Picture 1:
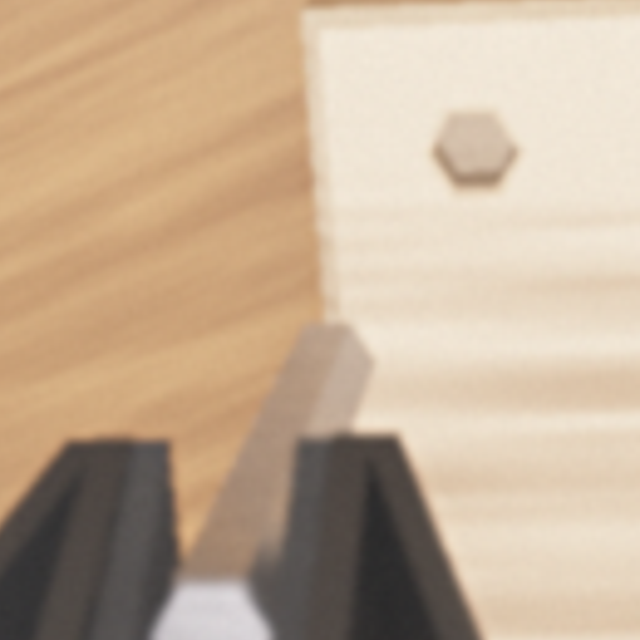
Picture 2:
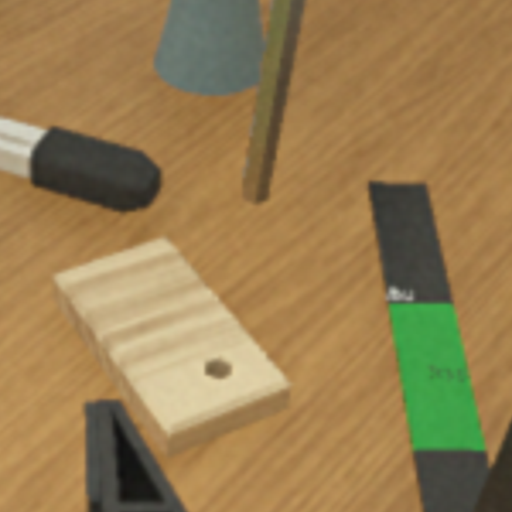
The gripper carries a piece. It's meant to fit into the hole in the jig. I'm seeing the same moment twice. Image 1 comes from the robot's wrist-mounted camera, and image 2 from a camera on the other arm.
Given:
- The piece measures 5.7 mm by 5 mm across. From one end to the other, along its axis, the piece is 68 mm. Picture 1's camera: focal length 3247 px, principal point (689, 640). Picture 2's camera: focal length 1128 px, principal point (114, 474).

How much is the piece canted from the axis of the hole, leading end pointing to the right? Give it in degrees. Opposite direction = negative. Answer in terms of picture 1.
-1
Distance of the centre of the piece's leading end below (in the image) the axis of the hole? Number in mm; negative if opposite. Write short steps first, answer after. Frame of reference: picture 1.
Leading end at (330, 361), hole at (473, 152)
Gap along the axis ≈ 39.1 mm
Pushed straight in, it lands at (378, 217)
Its miss has a component of 64.8 px toward the bottom of the picture
Scale that way ≈ 13.55 px/mm
Offset = 64.8 / 13.55 = 4.8 mm
So: 4.8
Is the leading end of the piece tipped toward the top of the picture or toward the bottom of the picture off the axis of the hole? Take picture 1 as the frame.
down
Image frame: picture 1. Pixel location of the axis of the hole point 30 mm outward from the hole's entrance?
(450, 250)
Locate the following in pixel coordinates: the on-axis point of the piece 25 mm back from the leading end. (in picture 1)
(297, 439)
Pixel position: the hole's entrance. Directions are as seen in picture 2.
(218, 367)
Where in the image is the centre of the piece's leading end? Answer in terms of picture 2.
(254, 195)
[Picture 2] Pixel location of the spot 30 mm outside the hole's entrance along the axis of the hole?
(230, 258)
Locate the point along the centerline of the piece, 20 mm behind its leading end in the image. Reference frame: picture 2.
(269, 109)
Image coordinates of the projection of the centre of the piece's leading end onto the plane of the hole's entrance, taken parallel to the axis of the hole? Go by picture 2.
(236, 343)
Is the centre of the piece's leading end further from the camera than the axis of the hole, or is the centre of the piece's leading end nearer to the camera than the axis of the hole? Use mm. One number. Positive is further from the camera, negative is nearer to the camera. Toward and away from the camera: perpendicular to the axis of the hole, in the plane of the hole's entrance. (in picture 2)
7.9
